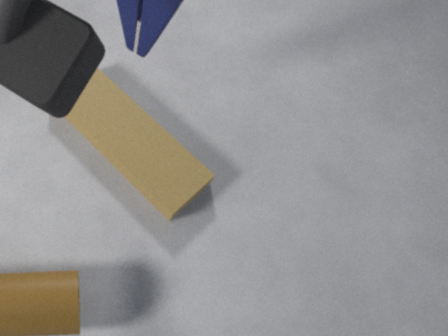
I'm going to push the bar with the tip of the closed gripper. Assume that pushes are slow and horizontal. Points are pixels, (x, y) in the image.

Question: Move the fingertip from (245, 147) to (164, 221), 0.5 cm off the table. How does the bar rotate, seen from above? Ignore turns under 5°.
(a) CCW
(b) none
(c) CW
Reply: c
